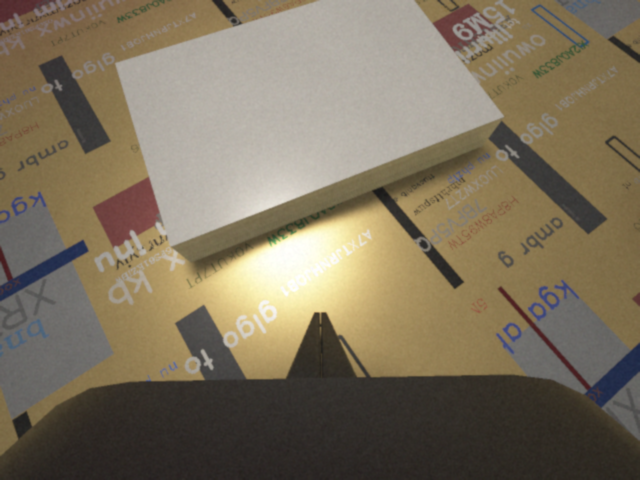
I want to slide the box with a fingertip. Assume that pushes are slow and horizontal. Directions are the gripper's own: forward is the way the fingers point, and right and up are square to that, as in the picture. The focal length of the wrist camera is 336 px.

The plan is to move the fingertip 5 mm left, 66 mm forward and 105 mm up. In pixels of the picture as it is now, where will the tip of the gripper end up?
(307, 101)

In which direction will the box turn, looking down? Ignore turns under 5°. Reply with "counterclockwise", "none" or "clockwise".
none

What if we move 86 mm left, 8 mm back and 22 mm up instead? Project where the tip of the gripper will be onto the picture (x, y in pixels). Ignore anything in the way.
(113, 282)

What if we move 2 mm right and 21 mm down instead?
(325, 360)

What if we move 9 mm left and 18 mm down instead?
(302, 355)

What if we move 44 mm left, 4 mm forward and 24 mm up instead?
(220, 267)
